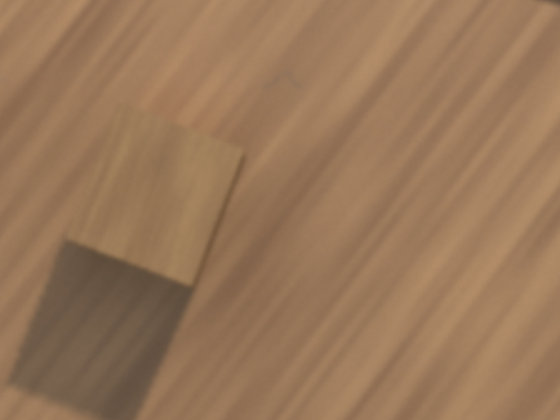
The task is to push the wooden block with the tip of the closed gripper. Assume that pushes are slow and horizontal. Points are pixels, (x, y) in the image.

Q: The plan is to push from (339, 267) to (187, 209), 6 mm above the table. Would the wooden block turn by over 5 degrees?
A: No.
